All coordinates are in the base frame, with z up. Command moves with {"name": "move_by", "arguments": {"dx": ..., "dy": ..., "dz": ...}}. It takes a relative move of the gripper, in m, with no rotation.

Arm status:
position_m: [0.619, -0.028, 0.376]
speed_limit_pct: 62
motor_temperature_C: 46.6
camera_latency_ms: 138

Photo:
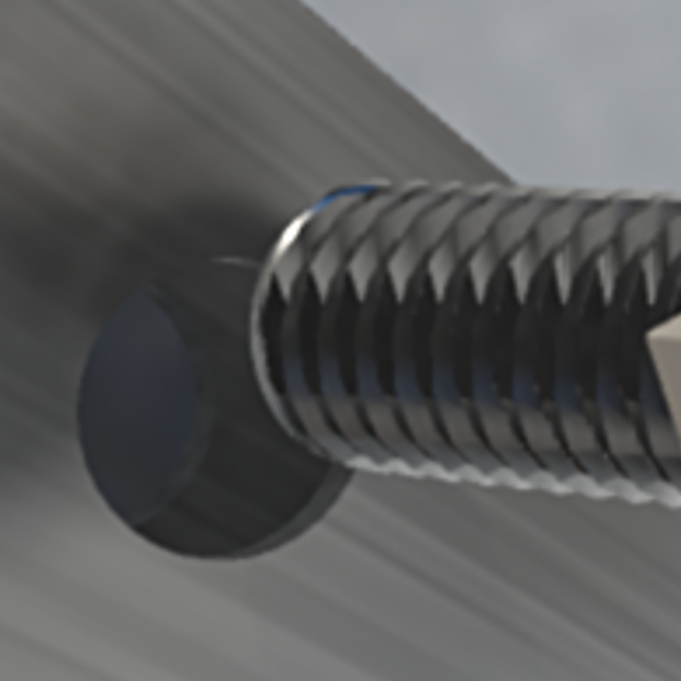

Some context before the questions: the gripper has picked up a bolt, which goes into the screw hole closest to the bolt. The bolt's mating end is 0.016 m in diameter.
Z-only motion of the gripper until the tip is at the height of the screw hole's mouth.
{"name": "move_by", "arguments": {"dx": 0.000, "dy": 0.000, "dz": -0.007}}
